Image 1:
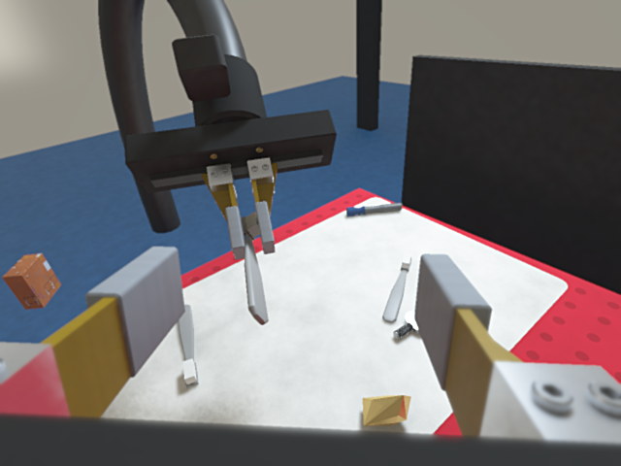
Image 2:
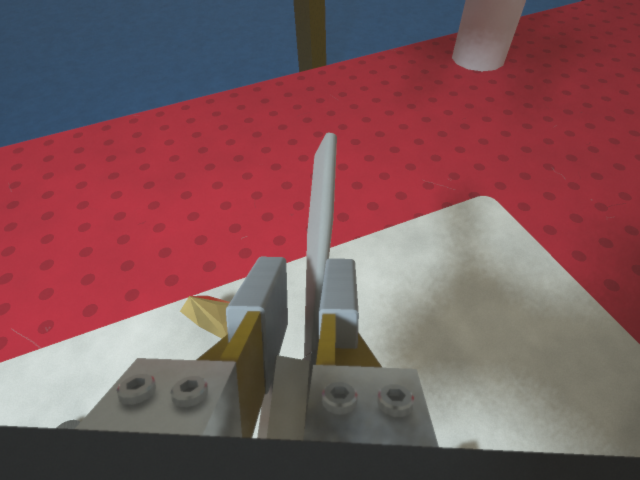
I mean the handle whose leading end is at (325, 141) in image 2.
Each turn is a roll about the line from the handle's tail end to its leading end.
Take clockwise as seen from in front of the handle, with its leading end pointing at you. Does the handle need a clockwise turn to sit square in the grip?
yes

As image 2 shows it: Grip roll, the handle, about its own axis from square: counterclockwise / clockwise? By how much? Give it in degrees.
24.9° clockwise

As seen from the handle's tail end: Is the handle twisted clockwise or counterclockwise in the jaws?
clockwise
